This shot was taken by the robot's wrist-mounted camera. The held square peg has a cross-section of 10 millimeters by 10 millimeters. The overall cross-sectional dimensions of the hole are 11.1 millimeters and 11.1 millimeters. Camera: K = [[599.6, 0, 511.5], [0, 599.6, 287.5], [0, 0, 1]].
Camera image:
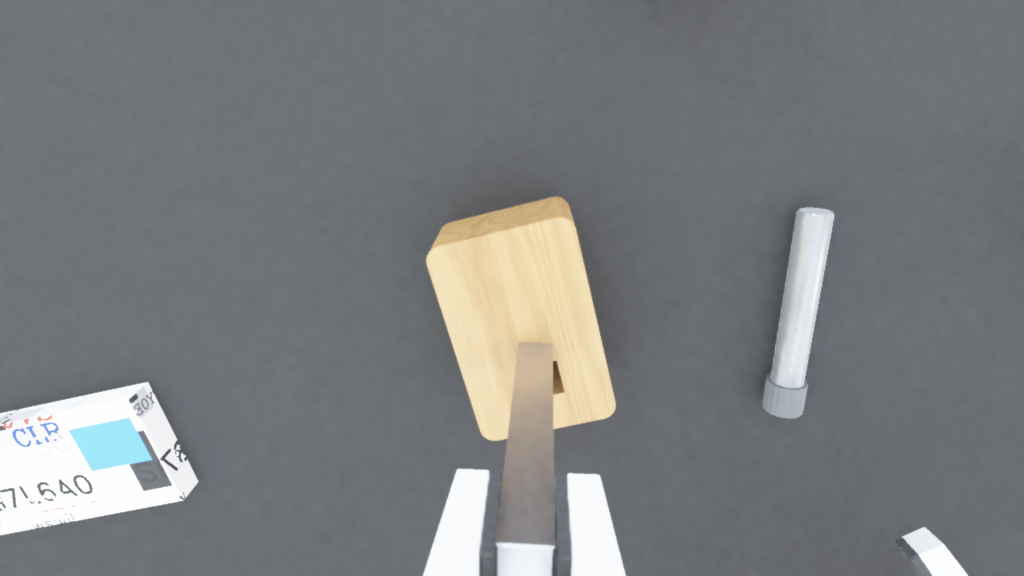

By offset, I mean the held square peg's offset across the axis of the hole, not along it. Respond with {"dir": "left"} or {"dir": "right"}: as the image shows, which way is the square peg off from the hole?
{"dir": "left"}

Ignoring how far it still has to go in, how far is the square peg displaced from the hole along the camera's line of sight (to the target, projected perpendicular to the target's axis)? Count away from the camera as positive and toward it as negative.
-8.3 mm

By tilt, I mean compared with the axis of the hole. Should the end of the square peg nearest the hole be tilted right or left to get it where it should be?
left

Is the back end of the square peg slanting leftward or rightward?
It slants leftward.

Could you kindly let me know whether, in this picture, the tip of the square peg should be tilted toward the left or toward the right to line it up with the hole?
The tip should be tilted toward the left.

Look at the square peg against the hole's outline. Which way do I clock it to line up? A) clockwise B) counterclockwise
B
